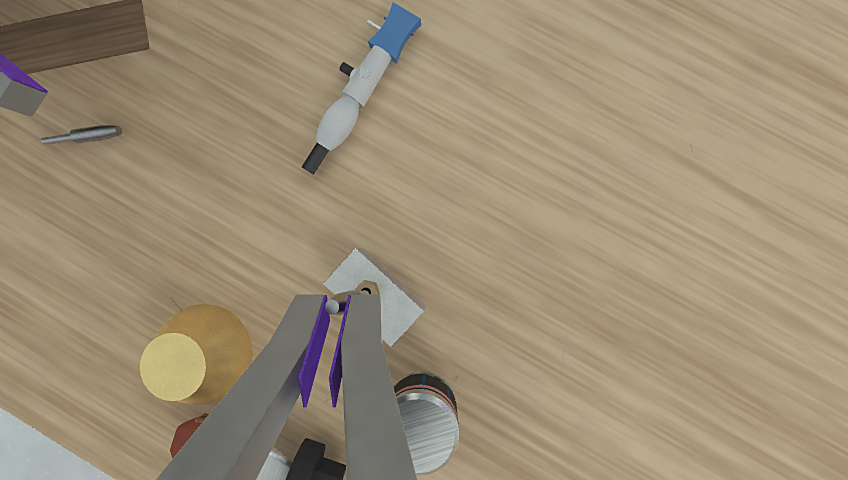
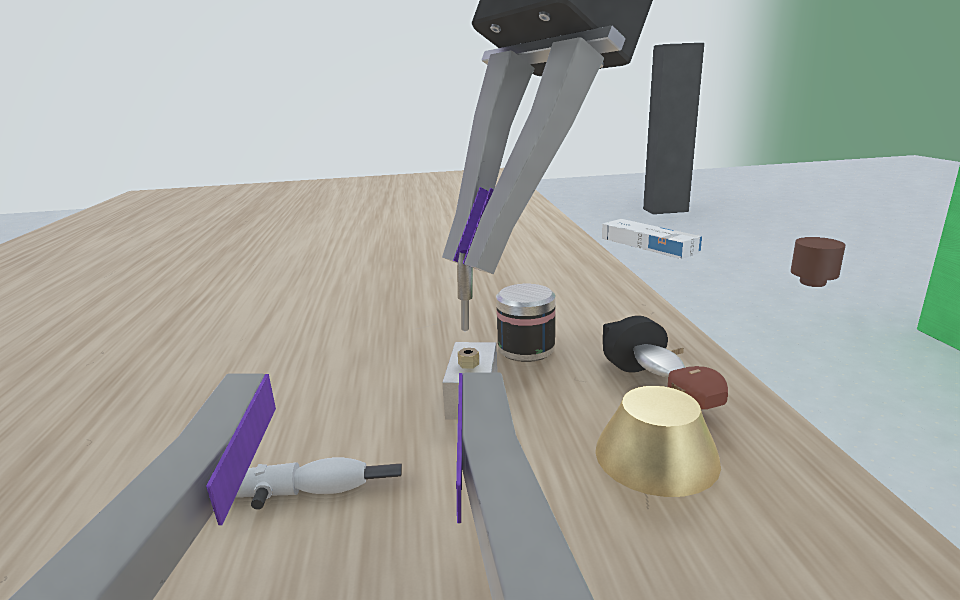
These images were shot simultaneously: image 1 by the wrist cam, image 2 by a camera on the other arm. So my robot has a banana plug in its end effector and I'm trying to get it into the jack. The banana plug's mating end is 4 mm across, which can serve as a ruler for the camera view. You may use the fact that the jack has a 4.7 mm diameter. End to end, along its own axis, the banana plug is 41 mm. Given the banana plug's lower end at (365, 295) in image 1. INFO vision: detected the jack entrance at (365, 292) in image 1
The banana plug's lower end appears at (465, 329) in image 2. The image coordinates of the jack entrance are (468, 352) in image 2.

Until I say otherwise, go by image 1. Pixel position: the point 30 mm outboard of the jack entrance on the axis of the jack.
(351, 299)
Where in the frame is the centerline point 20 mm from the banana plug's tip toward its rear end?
(351, 300)
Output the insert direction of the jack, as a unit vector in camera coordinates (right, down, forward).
[0.04, 0.04, 1.00]
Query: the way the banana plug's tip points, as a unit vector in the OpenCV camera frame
[0.13, 0.03, 0.99]
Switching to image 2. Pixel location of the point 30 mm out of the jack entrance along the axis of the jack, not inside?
(465, 296)
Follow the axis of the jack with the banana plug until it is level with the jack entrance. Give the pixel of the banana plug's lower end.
(466, 350)
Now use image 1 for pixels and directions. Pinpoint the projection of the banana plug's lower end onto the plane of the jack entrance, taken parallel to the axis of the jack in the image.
(369, 292)
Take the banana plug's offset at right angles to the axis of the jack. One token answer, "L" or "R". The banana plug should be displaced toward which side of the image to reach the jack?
L
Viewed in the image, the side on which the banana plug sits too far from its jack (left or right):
Right
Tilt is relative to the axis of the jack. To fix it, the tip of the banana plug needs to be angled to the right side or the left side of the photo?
It needs to be angled to the left side.
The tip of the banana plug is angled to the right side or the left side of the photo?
It is angled to the right side.
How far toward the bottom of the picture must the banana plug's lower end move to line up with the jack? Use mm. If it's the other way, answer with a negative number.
0
